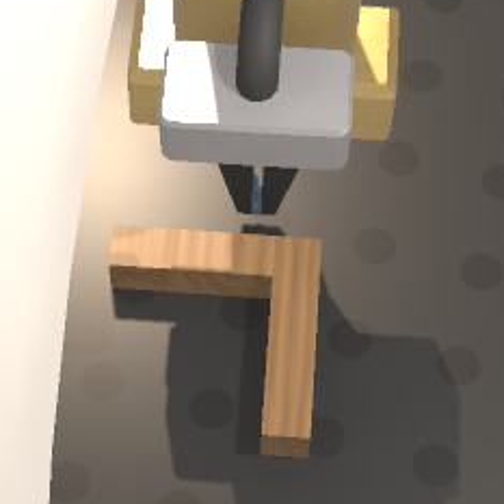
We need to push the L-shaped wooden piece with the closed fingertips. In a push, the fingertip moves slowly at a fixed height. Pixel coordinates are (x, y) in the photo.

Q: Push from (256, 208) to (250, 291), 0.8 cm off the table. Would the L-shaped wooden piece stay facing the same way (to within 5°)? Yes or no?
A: Yes
